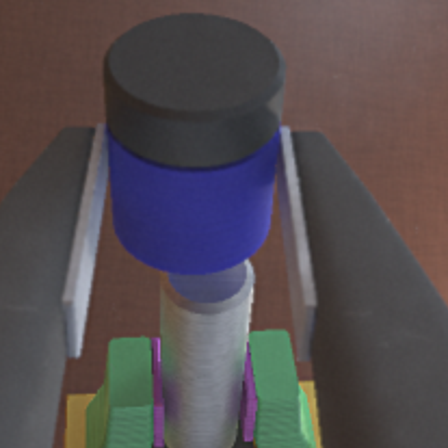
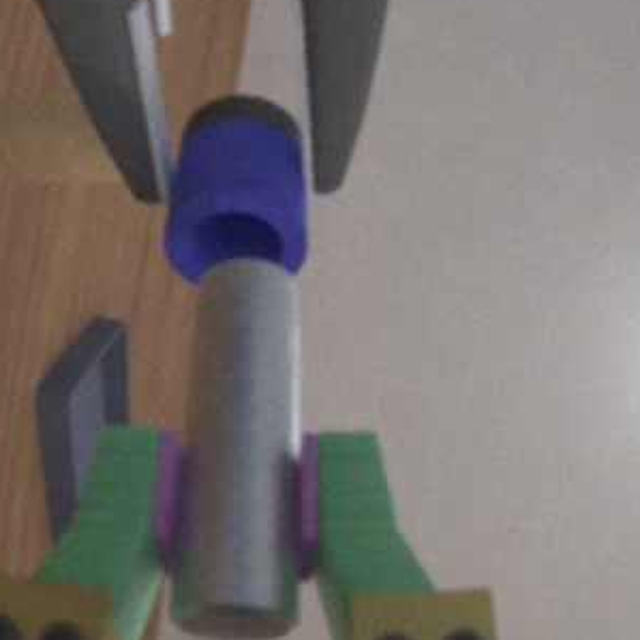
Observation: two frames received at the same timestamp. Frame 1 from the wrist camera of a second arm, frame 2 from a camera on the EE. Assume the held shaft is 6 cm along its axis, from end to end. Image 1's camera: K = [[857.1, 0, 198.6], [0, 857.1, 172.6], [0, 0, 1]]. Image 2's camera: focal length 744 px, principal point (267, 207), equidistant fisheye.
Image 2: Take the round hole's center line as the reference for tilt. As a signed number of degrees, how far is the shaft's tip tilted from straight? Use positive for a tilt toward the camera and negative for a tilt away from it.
+3°
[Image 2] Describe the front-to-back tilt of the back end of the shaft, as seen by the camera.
Leaning away from the camera
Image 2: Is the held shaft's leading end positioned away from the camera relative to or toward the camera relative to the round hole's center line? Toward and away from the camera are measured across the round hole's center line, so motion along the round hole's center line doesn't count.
Toward
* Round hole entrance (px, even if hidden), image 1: (191, 215)
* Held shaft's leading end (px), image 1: (207, 271)
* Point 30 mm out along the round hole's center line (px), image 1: (189, 321)
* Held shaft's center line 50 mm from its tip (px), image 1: (200, 409)
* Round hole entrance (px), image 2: (235, 247)
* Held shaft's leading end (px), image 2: (247, 286)
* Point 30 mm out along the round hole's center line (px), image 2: (226, 375)
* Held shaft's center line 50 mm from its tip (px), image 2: (236, 561)
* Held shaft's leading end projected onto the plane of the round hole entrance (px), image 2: (250, 238)
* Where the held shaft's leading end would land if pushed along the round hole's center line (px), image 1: (209, 224)
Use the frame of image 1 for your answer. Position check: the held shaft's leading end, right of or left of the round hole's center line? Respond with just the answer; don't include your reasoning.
Right
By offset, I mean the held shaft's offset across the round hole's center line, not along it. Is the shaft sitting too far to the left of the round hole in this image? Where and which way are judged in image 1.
No
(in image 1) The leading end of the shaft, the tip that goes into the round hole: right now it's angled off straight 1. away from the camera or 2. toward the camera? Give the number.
2
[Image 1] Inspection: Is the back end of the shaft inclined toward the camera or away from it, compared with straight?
The back end is inclined 3° away from the camera.
